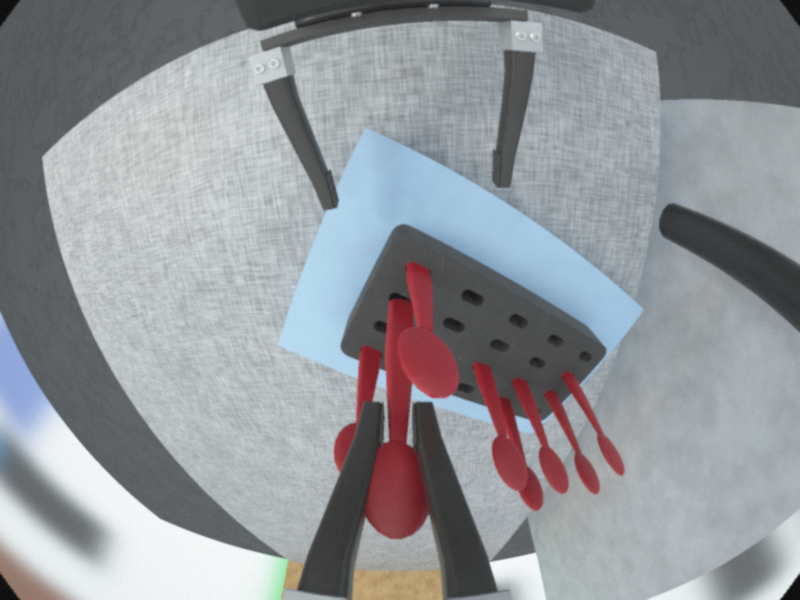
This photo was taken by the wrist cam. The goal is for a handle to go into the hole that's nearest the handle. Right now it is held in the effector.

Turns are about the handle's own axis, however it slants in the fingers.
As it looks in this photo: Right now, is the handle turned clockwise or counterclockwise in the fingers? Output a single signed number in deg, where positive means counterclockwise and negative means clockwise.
-15
